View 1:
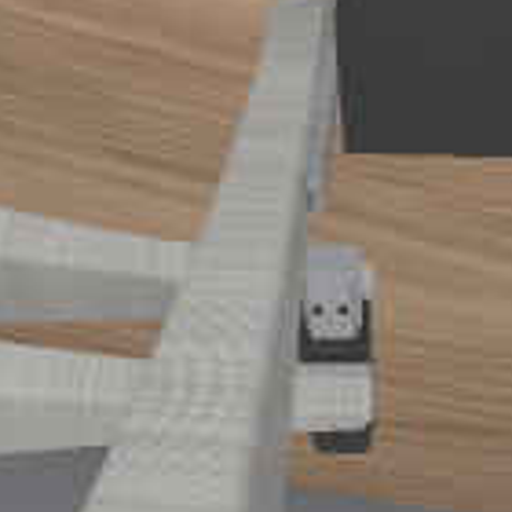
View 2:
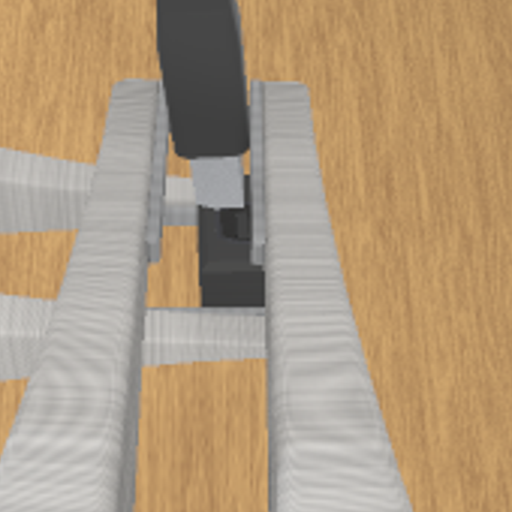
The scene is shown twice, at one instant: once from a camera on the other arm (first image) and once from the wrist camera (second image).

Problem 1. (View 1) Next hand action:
Swing the held plug's back end 5° farther from the camera, pivoting on its tip. Roll it 3° counterclockwise, as seen from its back end. Move the held plug 14.5 mm right and 3.1 mm farther from the camera. Then push it straight in.
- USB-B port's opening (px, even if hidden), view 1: [431, 119]
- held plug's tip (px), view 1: [329, 262]
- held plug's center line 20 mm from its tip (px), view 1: [337, 356]
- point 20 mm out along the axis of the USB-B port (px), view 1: [433, 224]
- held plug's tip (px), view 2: [220, 190]
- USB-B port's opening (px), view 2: [242, 222]
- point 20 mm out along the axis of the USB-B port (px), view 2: [244, 143]
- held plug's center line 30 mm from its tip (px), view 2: [200, 39]
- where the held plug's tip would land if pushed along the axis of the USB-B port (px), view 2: [220, 283]
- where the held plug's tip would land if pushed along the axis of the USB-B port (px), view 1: [317, 141]
